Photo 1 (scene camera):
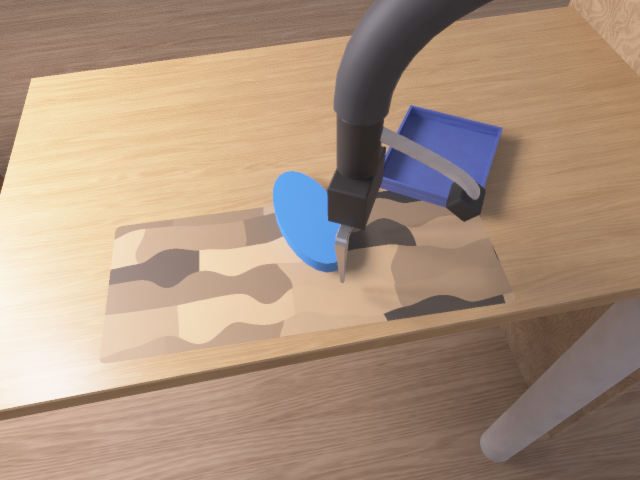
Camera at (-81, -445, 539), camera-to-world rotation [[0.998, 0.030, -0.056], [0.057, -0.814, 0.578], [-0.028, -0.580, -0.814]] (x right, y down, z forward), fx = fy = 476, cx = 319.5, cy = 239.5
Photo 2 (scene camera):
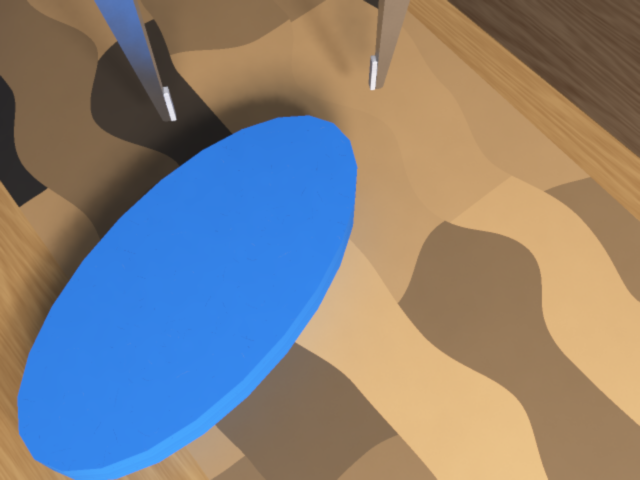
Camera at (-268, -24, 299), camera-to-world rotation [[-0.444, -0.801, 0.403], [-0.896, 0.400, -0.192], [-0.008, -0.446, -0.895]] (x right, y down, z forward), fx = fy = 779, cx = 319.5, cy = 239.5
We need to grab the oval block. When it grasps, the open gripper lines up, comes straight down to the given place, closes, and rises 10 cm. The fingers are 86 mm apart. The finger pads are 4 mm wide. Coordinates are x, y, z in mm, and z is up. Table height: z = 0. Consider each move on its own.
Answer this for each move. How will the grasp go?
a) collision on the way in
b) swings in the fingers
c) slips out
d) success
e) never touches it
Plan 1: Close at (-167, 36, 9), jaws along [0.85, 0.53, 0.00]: c
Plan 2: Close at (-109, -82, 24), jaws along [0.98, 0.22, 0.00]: e
